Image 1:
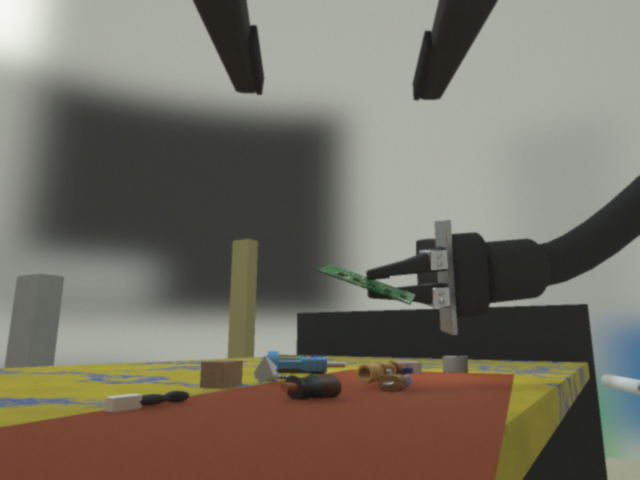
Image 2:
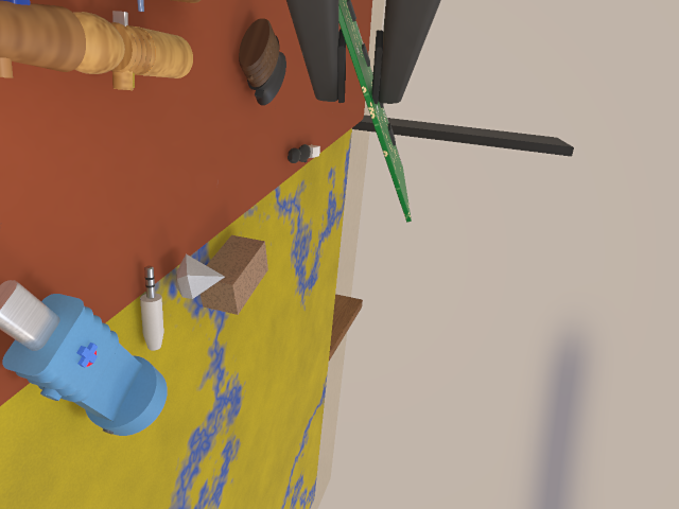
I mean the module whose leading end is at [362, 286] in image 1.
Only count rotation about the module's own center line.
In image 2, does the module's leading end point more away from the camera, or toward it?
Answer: away
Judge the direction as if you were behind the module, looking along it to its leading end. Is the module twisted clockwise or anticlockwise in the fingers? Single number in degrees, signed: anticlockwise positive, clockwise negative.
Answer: 21.7
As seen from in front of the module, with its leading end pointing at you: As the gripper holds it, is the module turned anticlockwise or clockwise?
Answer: clockwise
